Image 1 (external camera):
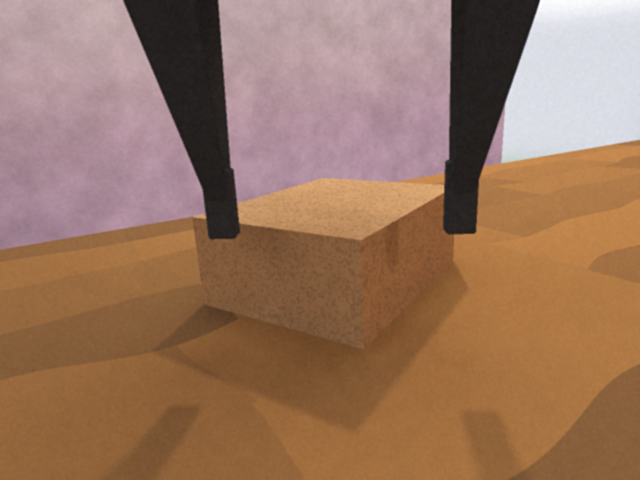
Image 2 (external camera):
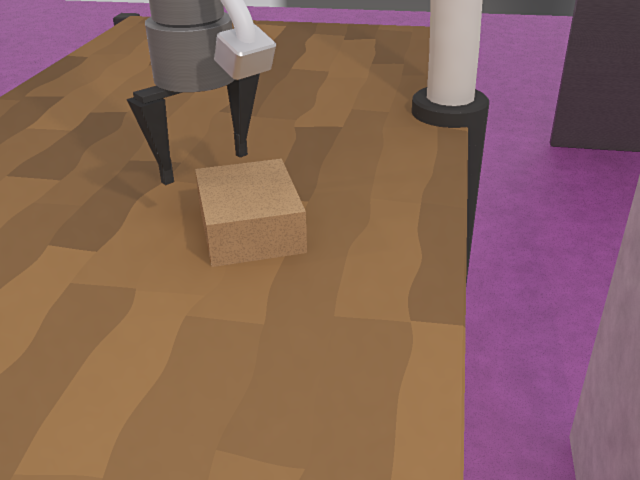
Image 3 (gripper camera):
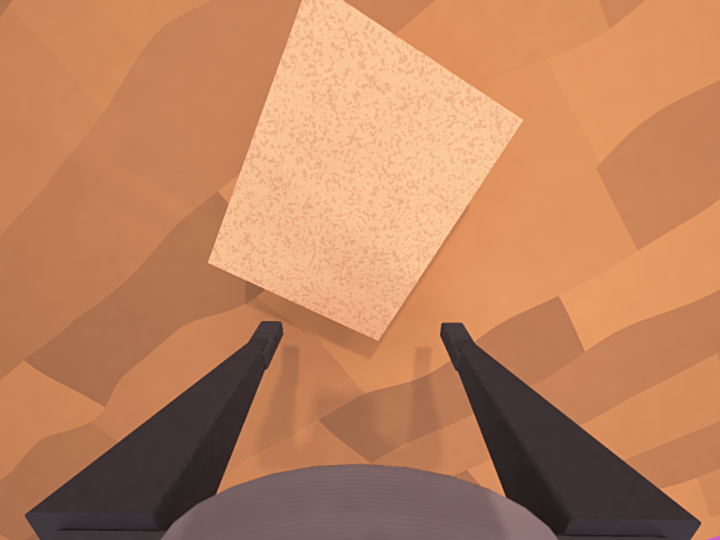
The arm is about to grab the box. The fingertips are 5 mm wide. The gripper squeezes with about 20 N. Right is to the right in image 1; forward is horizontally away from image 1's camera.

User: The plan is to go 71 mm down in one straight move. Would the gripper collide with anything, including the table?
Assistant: Yes
